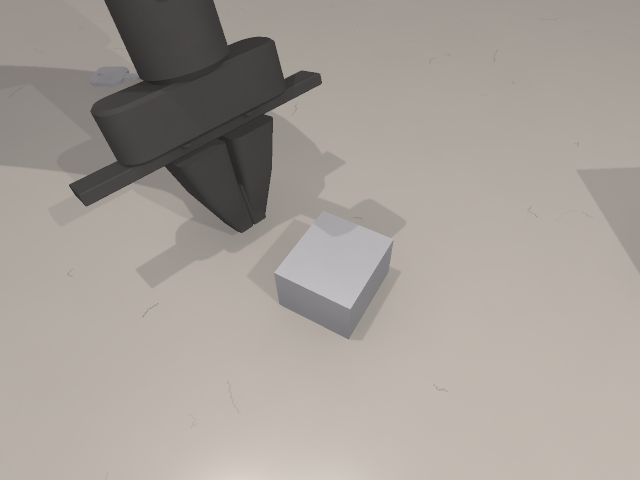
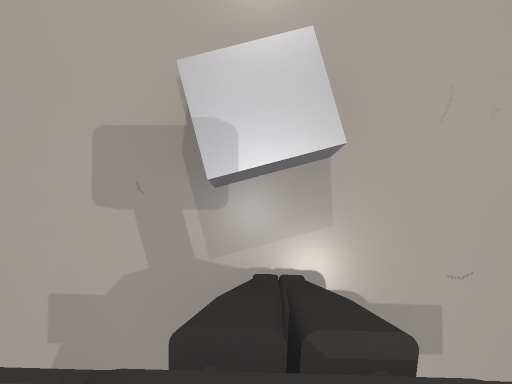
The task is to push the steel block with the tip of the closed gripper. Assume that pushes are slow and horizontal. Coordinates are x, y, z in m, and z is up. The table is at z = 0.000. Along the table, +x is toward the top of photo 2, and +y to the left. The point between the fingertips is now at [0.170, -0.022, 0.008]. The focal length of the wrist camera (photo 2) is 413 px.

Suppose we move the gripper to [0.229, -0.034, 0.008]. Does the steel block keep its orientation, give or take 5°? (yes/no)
no

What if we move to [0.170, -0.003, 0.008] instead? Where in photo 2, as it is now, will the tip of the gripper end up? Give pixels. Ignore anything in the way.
[219, 300]

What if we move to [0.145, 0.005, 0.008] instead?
[194, 377]
